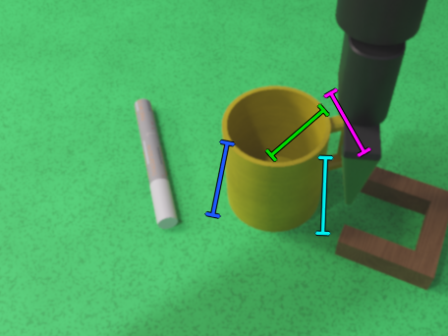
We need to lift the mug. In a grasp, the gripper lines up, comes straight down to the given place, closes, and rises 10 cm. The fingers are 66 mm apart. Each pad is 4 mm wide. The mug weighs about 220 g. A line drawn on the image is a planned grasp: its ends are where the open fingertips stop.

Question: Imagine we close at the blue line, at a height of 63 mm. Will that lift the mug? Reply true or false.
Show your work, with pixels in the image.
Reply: Open fingertips: (212, 215) and (227, 143)
Way in: a finger hits the mug at (223, 119).
Answer: false
